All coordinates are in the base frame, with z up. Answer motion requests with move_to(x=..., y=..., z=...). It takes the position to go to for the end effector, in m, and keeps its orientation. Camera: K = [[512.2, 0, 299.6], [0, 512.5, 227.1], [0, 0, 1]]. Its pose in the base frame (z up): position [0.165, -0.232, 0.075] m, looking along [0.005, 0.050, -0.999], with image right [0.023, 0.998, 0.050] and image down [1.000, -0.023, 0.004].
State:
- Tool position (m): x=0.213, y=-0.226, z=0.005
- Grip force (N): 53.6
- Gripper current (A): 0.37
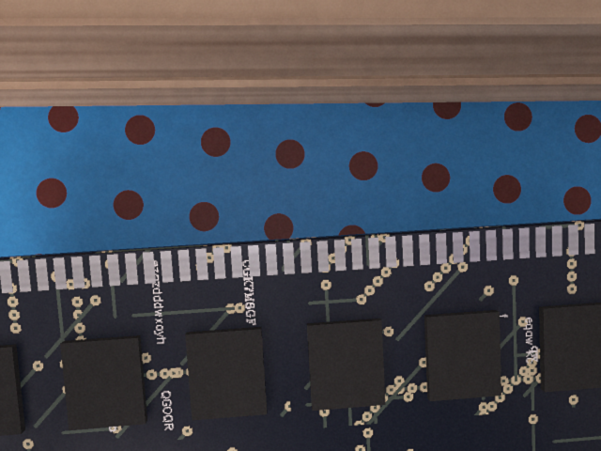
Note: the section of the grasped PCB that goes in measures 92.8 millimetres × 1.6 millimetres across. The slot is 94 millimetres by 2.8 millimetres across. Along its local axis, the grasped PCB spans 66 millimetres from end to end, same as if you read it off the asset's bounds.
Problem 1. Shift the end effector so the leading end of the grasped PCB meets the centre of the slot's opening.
move_to(x=0.196, y=-0.230, z=0.008)
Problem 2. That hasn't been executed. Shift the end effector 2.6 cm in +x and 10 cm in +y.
move_to(x=0.239, y=-0.126, z=0.005)
